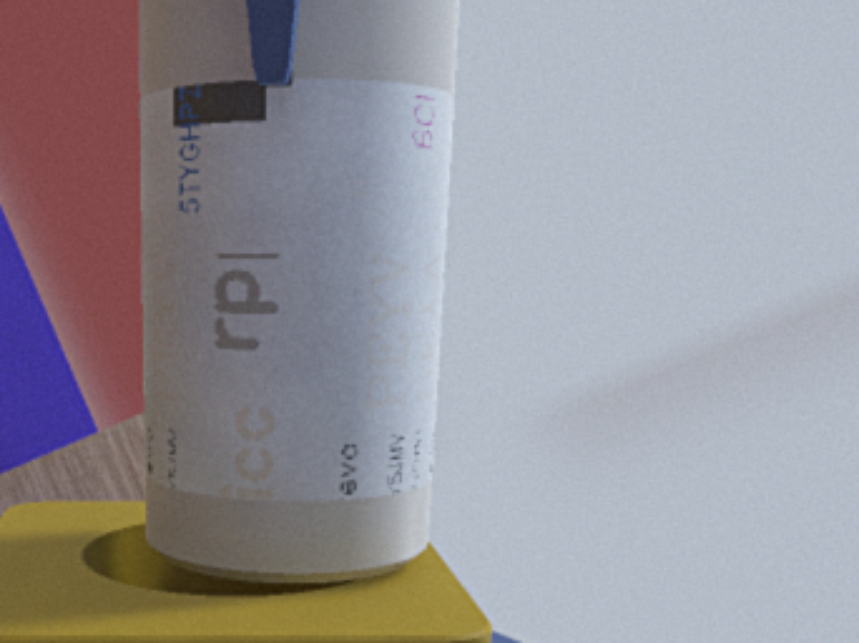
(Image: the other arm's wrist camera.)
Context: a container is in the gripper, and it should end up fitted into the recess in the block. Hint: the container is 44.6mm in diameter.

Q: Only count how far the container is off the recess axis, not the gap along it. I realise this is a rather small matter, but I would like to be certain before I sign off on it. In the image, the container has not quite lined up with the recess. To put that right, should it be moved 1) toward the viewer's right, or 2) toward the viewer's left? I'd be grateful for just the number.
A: 2

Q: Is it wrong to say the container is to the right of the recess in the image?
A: No
